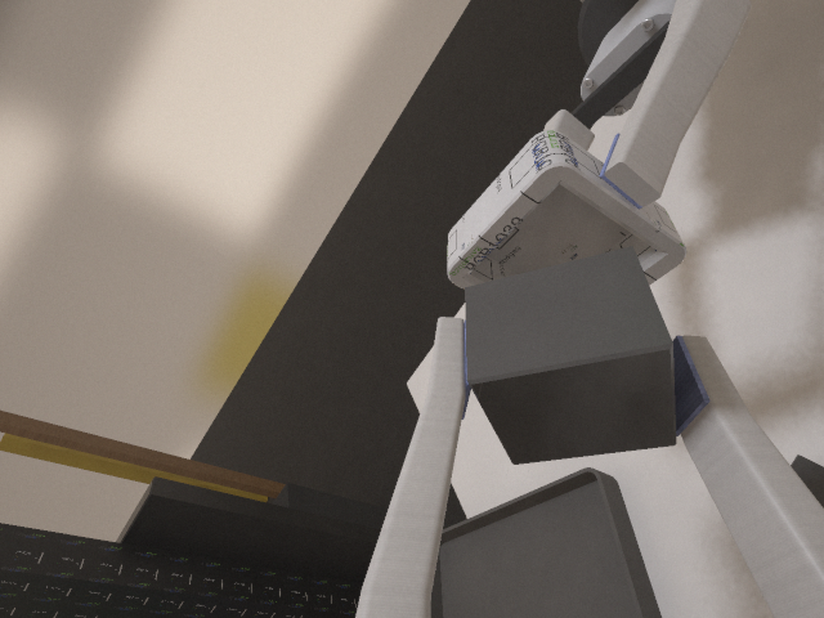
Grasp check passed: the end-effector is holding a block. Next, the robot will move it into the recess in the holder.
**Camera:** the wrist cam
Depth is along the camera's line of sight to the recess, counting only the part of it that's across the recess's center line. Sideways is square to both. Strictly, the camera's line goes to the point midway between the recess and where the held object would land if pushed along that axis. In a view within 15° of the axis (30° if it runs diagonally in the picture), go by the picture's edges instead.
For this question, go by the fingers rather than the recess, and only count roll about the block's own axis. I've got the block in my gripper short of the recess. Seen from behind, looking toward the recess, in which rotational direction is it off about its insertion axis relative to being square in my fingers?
Counter-clockwise
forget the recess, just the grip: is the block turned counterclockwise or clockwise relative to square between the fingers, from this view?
counterclockwise
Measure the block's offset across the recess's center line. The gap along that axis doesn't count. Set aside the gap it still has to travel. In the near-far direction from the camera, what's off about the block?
It's too near the camera.
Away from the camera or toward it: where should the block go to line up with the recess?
Away from it
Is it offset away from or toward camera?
Toward
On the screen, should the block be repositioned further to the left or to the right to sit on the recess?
It should be repositioned further to the right.
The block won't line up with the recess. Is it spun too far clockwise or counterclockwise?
It's spun 35° too far clockwise.
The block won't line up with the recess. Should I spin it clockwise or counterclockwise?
Spin it 35° counterclockwise.
